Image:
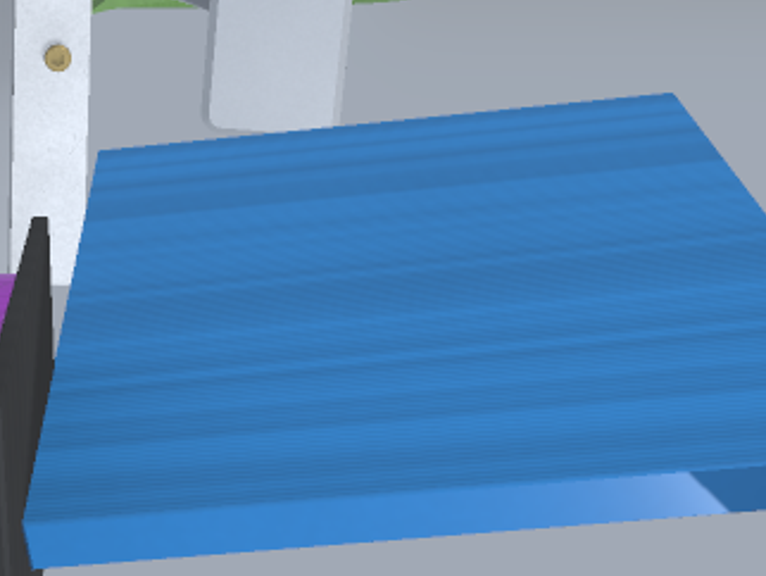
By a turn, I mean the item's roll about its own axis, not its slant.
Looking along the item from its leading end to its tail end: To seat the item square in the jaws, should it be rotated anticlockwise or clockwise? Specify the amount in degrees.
Anticlockwise, 7.5 degrees
